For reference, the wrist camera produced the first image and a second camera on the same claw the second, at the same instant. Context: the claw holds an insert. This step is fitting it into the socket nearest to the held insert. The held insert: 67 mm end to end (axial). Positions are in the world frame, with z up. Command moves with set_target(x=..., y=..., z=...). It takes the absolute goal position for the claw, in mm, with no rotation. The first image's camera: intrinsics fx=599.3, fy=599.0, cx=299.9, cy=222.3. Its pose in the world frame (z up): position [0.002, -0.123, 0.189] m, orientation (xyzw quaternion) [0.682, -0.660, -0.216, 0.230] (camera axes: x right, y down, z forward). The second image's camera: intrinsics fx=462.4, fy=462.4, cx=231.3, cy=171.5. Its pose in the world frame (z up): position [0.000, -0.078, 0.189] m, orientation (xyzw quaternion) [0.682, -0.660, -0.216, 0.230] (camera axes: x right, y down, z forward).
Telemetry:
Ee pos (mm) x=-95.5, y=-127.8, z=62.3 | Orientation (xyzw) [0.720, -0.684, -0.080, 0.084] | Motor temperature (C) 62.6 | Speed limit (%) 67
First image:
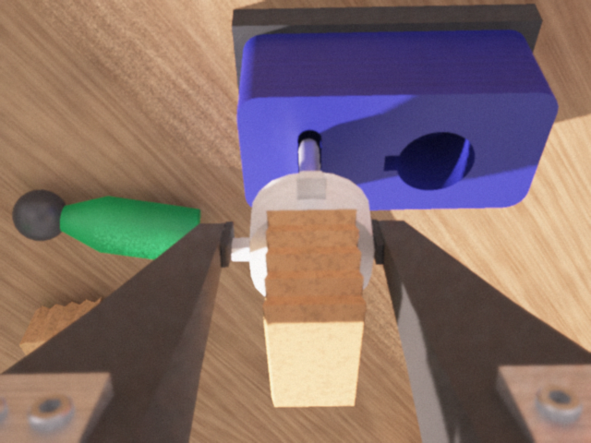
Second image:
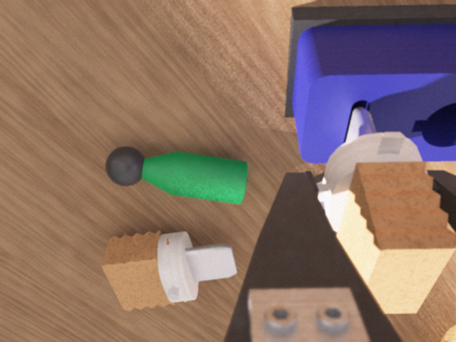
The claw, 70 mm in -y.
set_target(x=-95.5, y=-197.8, z=62.3)
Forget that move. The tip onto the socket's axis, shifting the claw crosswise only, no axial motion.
set_target(x=-95.5, y=-128.1, z=62.3)
